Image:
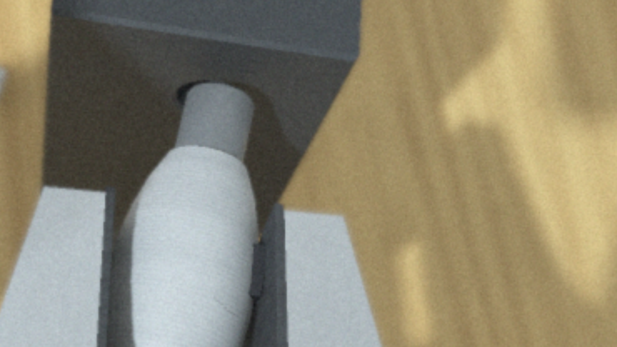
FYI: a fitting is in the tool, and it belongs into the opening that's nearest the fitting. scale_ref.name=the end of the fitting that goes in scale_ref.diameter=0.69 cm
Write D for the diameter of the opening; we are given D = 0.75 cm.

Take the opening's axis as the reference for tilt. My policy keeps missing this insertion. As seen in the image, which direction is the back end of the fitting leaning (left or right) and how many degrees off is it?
Left, 7 degrees

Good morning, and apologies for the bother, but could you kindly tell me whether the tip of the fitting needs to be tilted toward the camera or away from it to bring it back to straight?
Away

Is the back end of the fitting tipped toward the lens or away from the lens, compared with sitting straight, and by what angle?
Away from the lens, 3°

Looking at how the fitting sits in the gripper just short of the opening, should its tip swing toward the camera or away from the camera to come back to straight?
Its tip should swing 3° away from the camera.

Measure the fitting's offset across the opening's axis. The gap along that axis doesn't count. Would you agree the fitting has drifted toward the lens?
Yes

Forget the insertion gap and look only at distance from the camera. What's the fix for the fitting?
Move it away from the camera.

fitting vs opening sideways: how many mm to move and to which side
1.0 mm, left

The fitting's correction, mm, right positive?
-1.0 mm
